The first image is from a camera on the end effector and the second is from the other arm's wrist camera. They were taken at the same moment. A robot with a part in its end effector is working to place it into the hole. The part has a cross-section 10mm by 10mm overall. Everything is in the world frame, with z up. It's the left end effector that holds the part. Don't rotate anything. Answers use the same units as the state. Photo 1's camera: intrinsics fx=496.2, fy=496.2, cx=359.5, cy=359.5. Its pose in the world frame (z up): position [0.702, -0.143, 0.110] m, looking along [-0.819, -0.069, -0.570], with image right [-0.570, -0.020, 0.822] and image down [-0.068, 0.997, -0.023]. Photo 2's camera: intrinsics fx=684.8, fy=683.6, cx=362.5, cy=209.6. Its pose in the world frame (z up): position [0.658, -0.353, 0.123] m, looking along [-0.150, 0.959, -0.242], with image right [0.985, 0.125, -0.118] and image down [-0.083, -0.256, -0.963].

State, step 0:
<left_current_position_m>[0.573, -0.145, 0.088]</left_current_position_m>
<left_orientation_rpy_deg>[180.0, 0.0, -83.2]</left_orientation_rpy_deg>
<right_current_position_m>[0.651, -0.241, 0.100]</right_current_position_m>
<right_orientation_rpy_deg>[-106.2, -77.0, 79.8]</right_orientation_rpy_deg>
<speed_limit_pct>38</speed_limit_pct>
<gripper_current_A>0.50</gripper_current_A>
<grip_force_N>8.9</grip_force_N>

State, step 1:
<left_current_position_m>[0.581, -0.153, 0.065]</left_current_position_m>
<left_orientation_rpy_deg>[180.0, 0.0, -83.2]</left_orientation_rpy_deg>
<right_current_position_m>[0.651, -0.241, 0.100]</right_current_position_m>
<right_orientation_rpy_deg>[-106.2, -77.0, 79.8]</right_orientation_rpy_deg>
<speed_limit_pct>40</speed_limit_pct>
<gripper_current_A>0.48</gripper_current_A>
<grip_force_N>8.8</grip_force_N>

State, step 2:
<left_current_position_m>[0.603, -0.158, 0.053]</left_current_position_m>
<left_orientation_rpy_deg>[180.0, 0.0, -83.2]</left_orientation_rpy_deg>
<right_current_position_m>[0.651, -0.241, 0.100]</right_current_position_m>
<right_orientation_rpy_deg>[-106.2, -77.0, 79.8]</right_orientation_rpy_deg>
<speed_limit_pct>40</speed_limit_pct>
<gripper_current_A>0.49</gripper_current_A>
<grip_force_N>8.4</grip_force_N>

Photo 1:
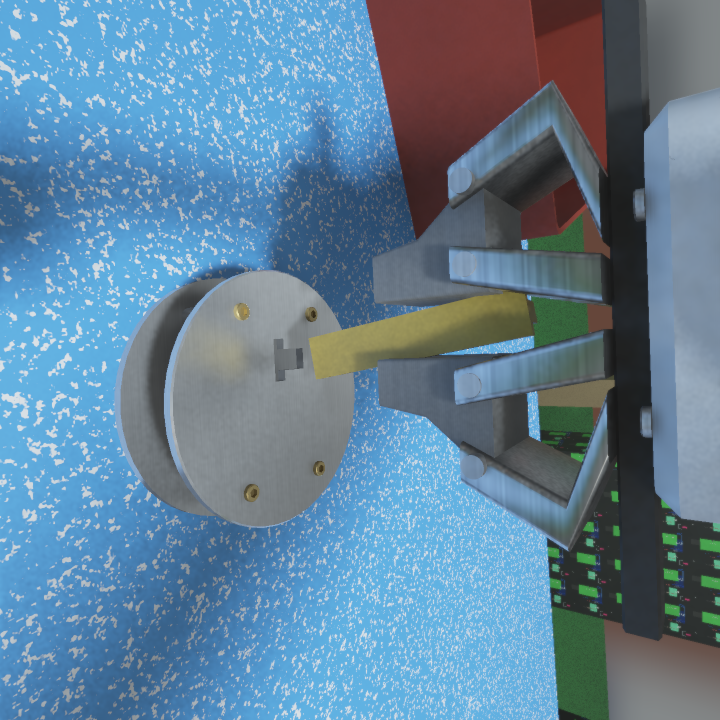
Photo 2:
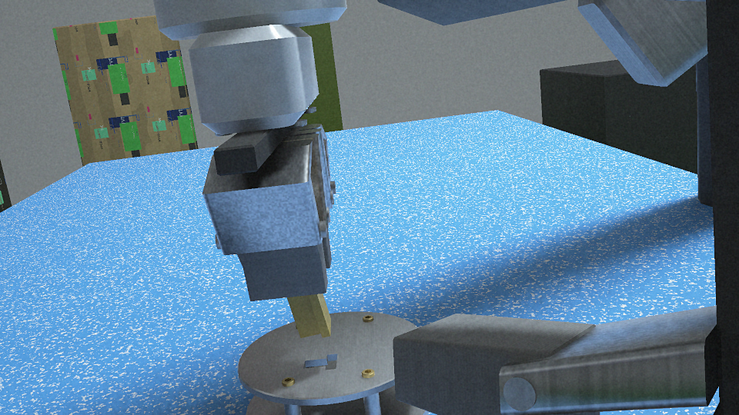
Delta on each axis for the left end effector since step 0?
[0.030, -0.013, -0.035]

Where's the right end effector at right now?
[0.651, -0.241, 0.100]

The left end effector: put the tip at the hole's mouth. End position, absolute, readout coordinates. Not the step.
[0.603, -0.158, 0.042]

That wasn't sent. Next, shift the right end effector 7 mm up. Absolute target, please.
[0.651, -0.241, 0.107]
